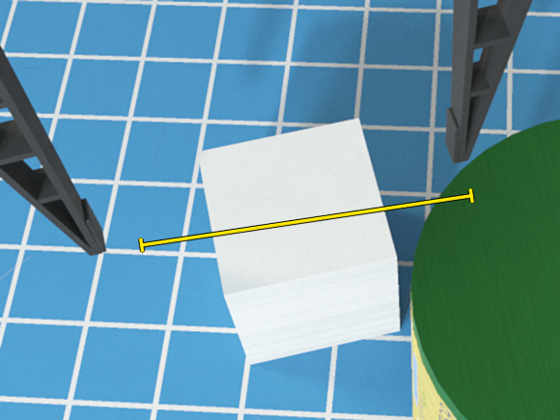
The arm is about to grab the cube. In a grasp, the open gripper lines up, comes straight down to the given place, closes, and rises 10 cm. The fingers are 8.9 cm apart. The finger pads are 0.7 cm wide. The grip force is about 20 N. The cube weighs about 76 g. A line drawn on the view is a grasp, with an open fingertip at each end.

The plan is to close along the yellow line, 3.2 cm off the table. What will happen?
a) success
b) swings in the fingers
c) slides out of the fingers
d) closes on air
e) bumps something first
a
